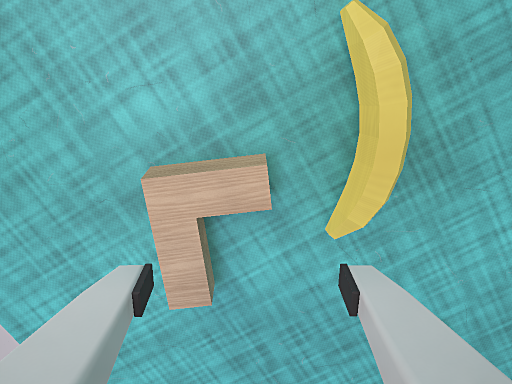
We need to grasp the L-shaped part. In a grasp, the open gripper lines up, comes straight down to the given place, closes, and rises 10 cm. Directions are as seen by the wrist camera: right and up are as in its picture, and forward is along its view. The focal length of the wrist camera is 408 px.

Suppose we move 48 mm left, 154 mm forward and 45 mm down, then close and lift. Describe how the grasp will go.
It's held firmly, and lifts cleanly.

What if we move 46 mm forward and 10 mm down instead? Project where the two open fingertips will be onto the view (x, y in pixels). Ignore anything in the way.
[179, 276] and [317, 276]

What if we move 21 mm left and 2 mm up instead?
[89, 269] and [275, 269]

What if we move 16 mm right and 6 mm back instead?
[201, 278] and [394, 278]

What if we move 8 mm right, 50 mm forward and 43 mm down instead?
[199, 348] and [334, 347]

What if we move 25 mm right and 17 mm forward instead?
[231, 265] and [396, 265]

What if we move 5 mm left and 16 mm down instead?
[139, 323] and [325, 323]
